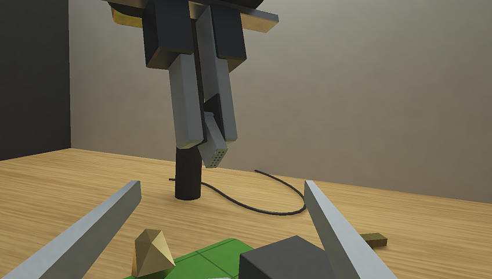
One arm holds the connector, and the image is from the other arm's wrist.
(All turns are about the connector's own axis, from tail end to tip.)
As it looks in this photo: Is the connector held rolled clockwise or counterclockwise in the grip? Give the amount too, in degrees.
5° clockwise
